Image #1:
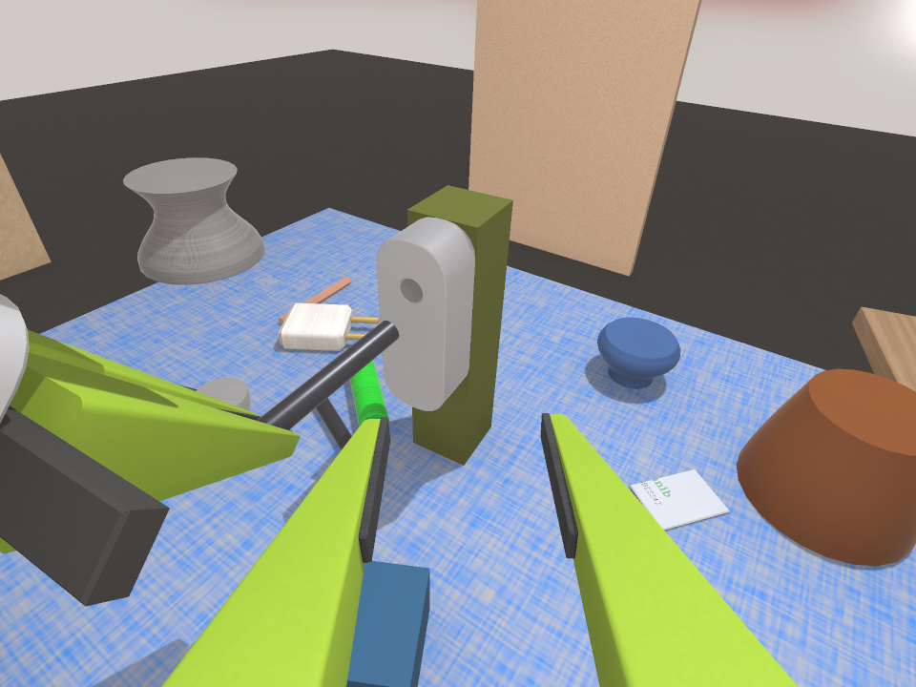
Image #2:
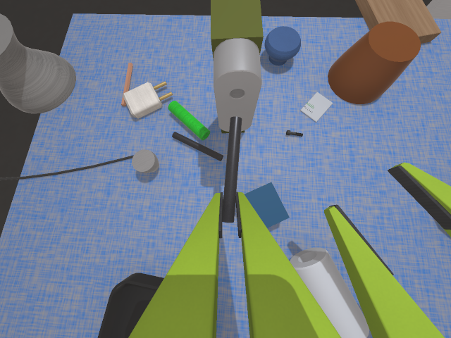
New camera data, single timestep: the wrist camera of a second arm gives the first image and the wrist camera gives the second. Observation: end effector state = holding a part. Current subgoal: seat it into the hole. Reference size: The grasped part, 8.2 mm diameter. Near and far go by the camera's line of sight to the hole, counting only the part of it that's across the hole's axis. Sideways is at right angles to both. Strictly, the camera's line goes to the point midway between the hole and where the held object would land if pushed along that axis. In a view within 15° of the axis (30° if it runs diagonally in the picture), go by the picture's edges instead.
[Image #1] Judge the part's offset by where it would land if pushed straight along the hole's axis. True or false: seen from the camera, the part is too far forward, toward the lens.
False

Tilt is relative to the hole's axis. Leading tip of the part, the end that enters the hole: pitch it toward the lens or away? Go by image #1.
Away

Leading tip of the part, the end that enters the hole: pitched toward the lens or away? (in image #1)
Toward the lens

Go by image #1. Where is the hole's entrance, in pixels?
[410, 291]

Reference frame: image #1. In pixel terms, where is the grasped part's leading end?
[390, 330]

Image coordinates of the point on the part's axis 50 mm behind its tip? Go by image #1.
[279, 420]

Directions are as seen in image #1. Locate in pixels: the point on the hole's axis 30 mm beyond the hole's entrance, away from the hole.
[358, 333]

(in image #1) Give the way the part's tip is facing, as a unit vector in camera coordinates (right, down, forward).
[0.58, -0.54, 0.60]

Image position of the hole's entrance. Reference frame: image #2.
[237, 94]

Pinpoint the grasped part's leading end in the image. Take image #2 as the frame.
[236, 119]

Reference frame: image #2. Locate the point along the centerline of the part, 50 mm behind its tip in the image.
[230, 191]

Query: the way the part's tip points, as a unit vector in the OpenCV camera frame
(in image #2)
[0.09, -0.99, 0.12]

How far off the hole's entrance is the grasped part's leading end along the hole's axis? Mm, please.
12.0 mm

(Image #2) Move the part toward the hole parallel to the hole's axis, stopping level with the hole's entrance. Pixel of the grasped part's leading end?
[235, 103]

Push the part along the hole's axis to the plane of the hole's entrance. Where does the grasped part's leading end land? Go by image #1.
[408, 314]

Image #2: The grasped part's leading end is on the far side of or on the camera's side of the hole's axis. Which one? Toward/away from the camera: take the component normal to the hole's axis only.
far side

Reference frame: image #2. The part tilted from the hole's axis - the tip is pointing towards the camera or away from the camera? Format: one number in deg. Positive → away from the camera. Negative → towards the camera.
-5
